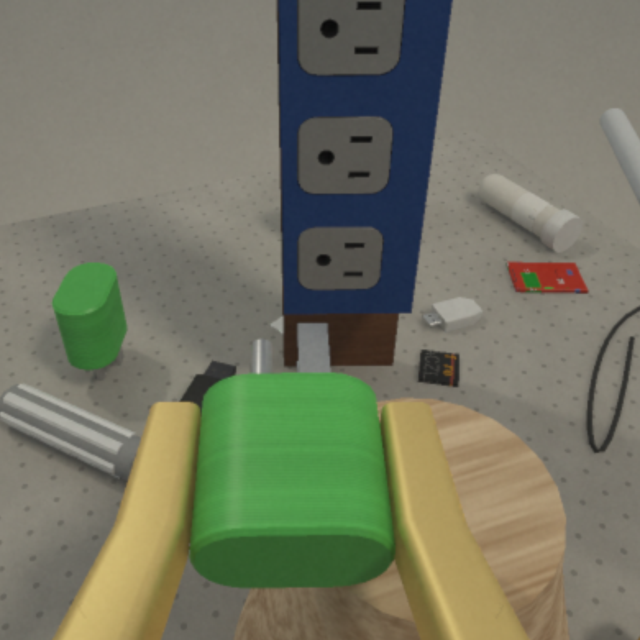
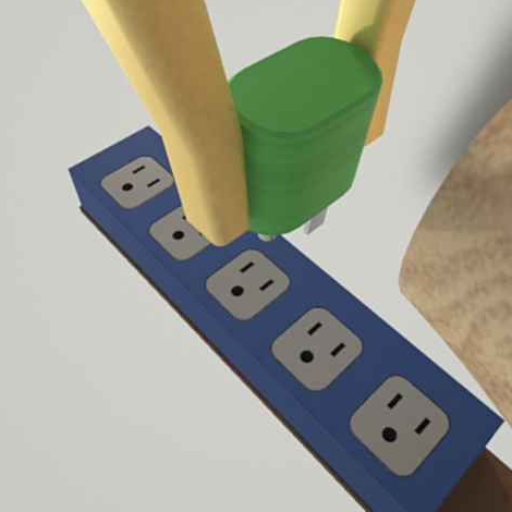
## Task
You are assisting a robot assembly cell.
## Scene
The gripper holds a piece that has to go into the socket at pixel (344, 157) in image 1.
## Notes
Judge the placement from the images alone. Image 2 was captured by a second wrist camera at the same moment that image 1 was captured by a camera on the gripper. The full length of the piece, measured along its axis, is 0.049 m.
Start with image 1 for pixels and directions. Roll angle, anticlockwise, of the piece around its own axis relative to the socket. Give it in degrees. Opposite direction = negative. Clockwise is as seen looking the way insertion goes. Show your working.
Across its tip, its midline runs from (251, 344) to (325, 343)
Matched to the socket, that would run from (251, 344) to (325, 343)
So it's rolled about 0°
Answer: 0
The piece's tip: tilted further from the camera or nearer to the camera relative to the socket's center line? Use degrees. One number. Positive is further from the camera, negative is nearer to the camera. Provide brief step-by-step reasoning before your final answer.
If it were straight, the piece would be seen about 43° from end-on
It's seen about 49° from end-on
Its tail end leans 49 - 43 = 6° further from the camera, so its tip points nearer to the camera
Answer: -6
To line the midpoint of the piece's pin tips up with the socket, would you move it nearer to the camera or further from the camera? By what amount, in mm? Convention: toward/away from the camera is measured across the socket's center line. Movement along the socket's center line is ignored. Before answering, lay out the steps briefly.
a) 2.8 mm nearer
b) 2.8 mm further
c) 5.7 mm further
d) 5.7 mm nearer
Image 1: tip at (288, 344), socket at (344, 157)
Image 2: tip at (283, 223), socket at (317, 347)
Let g be the gap along the axis, d the offset away from image 1's camera, and s the offset to the right in image 1
s ≈ -18.0 mm
In image 1 it looks 38.6 mm out along the axis: 0.47 g + 0.88 d + 0.07 s = 38.6
In image 2 it looks 30.6 mm out along the axis: 0.47 g - 0.49 d + 0.73 s = 30.6
Solving: g = 90.1 mm, d = -2.8 mm
Answer: b
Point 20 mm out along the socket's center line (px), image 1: (348, 188)
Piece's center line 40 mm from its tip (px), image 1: (291, 511)
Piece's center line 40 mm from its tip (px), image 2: (300, 114)
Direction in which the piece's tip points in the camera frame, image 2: [-0.10, 0.63, 0.77]
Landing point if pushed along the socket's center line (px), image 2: (280, 374)
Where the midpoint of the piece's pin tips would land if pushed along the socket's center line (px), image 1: (288, 153)
